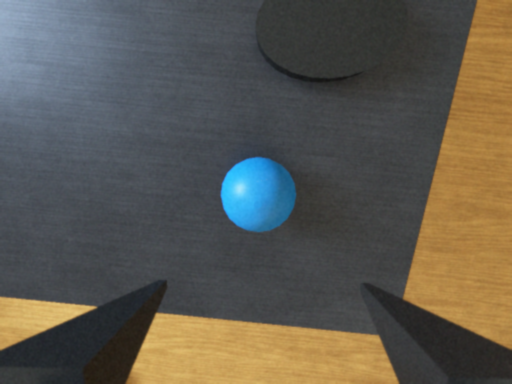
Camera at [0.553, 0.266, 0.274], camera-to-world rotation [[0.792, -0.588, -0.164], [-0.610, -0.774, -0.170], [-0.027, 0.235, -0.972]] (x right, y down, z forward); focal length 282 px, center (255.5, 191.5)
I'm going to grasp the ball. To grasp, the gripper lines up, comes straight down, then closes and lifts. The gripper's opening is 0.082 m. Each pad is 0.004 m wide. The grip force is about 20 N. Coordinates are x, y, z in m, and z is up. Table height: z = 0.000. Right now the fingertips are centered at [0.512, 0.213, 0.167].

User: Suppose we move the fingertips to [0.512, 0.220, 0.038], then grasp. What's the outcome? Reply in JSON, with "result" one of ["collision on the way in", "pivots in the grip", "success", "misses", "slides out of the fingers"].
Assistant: {"result": "success"}

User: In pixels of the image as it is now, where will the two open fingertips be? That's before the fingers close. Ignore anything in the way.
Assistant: [210, 196] and [305, 196]

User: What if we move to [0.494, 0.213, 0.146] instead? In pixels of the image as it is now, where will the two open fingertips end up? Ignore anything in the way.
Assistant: [155, 279] and [316, 281]

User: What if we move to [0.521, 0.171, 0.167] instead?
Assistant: [244, 339] and [430, 343]
